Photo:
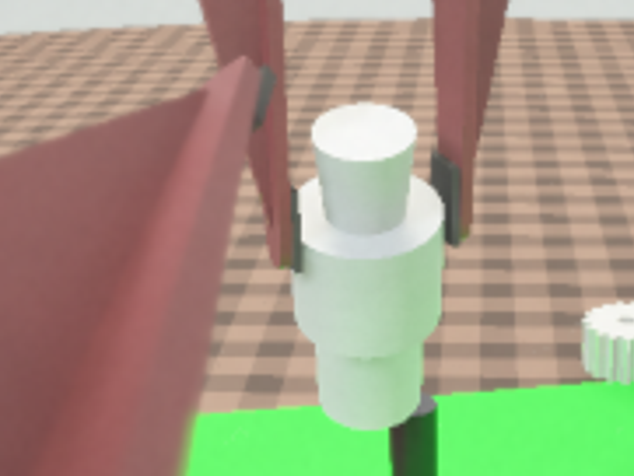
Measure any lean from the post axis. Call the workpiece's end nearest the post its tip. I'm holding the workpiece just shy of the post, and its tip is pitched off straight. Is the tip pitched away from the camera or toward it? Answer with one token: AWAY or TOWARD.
AWAY
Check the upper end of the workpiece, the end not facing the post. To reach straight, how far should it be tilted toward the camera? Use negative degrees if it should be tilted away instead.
-16.5°
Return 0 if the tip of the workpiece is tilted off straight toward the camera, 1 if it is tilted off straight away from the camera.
1
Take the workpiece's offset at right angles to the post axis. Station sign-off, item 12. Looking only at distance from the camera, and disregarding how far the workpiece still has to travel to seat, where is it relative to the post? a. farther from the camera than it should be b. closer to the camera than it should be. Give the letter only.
b
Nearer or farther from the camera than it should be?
nearer
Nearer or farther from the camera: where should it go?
farther
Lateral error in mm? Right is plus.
-9.0 mm
